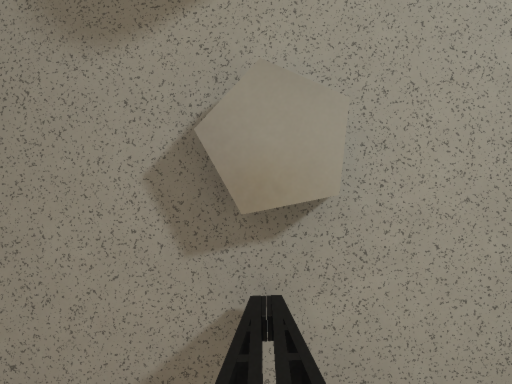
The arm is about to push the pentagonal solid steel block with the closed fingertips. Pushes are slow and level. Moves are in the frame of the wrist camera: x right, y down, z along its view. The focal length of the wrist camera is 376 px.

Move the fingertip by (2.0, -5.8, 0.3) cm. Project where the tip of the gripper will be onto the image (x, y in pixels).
(314, 166)

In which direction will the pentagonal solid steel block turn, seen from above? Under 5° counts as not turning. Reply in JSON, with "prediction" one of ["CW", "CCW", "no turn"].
{"prediction": "CCW"}

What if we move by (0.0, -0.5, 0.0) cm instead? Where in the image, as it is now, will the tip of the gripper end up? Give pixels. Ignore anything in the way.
(266, 295)
